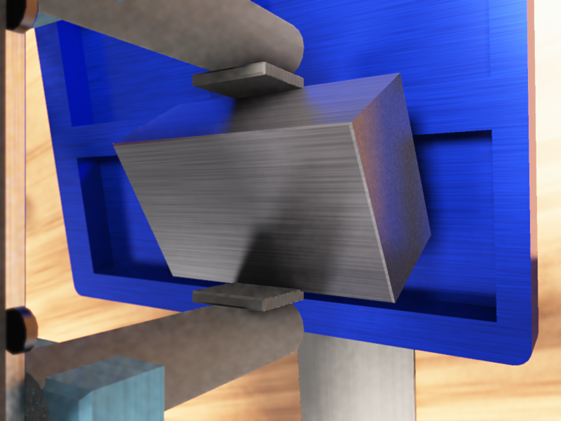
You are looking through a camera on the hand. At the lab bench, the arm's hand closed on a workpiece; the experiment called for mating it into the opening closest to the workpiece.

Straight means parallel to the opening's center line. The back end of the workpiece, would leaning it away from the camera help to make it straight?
No
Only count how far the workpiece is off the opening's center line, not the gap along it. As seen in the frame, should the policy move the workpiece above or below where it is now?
Below
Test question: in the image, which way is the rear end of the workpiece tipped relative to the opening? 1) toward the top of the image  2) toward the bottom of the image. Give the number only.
2
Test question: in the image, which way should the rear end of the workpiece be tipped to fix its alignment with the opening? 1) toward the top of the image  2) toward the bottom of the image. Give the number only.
1
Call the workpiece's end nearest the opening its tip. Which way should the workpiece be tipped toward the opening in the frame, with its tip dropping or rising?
dropping
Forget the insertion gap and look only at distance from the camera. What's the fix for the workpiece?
Move it toward the camera.
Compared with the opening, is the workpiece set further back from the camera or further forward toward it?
Further back
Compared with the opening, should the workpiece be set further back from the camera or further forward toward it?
Further forward
